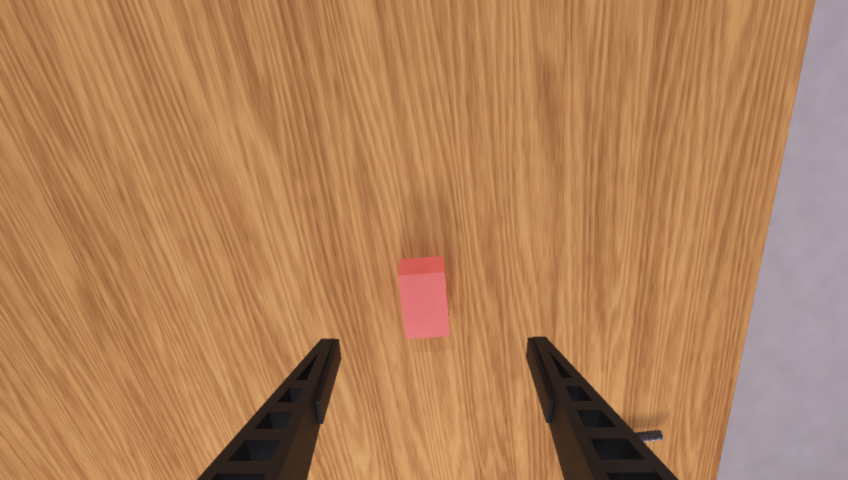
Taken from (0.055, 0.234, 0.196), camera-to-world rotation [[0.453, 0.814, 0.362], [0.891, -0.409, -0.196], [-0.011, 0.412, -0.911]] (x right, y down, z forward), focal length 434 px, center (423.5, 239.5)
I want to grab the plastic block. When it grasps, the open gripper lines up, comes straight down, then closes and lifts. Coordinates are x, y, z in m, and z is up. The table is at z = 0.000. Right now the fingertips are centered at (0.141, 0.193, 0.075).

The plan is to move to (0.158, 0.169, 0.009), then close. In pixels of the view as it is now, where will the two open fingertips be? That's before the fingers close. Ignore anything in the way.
(342, 306) and (467, 305)

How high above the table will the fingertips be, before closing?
0.009 m

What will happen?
It's held firmly, and lifts cleanly.
